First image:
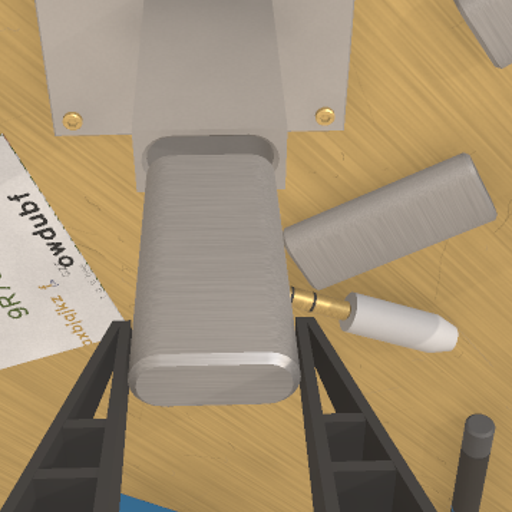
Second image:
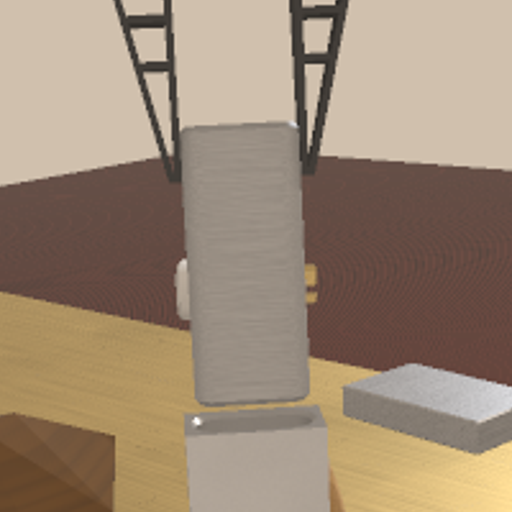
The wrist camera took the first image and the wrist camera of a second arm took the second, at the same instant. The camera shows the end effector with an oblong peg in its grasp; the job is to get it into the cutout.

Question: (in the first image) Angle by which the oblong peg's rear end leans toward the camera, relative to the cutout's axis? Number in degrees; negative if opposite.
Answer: 7
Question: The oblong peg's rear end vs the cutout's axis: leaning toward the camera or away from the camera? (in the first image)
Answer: toward
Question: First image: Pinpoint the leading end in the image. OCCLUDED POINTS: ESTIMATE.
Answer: (210, 174)
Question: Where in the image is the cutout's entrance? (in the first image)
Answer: (210, 160)
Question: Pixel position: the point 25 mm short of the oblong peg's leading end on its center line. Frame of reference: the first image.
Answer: (212, 247)
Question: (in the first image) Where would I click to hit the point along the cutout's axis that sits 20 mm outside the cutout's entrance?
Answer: (211, 226)
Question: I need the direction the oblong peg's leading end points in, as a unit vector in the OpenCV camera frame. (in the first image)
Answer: [-0.04, -0.53, 0.85]
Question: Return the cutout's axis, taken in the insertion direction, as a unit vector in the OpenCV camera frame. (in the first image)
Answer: [-0.04, -0.63, 0.78]
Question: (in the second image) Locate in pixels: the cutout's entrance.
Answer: (253, 420)
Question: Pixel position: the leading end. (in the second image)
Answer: (252, 401)
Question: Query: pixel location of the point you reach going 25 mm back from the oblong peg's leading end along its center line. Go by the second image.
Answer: (247, 286)
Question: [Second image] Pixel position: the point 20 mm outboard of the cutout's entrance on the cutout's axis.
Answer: (249, 332)
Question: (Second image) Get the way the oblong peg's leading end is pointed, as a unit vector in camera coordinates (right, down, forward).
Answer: [0.05, 0.98, 0.18]
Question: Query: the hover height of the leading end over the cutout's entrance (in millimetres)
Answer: 4
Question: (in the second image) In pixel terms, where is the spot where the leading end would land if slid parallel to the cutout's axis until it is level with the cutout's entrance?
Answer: (253, 420)
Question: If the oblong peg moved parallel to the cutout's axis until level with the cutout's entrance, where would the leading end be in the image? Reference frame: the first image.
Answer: (210, 160)
